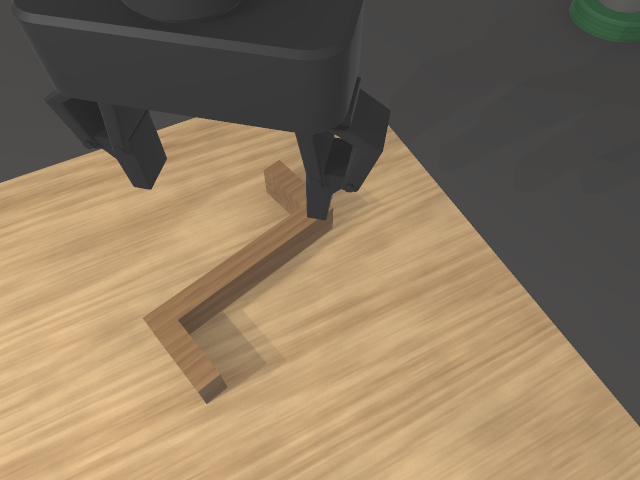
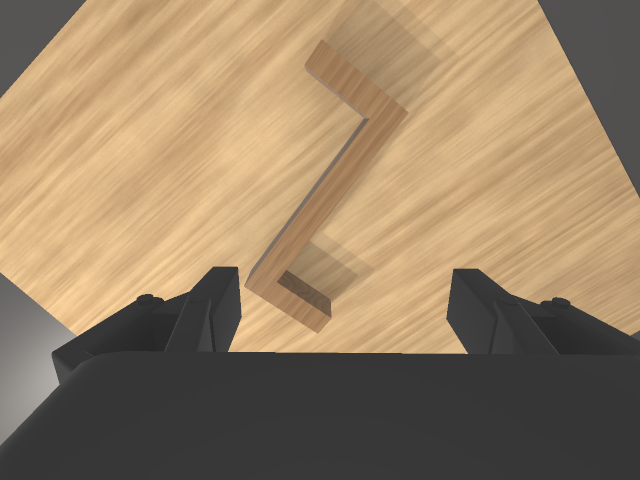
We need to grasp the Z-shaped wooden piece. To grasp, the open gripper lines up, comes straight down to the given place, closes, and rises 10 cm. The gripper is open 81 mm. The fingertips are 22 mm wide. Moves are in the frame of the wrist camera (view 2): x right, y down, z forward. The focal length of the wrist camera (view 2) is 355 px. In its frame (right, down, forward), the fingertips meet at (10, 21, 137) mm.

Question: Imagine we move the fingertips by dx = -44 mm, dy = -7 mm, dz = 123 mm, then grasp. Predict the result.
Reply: It's held firmly, and lifts cleanly.

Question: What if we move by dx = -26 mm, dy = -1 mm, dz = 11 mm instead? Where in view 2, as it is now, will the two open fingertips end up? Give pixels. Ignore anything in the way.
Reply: (183, 286) and (376, 288)

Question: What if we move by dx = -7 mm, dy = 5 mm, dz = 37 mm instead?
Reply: (242, 292) and (407, 293)
